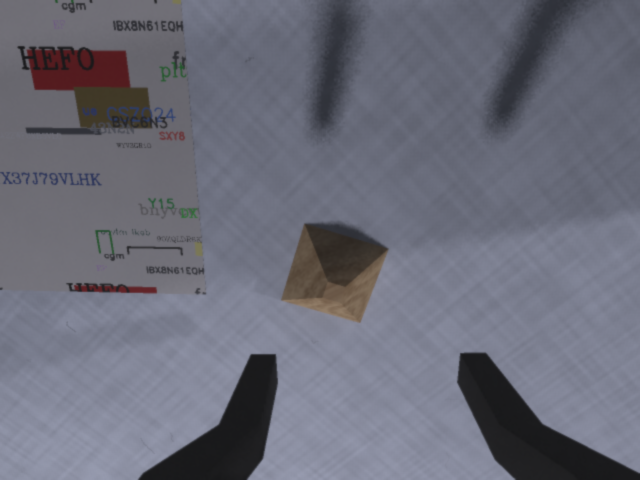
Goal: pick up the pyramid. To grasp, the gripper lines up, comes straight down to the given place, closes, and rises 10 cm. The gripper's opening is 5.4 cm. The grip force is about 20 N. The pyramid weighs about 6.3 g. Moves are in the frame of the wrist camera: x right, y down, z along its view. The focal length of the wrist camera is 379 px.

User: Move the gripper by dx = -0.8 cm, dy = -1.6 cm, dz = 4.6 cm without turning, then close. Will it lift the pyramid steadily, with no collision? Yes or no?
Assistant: No
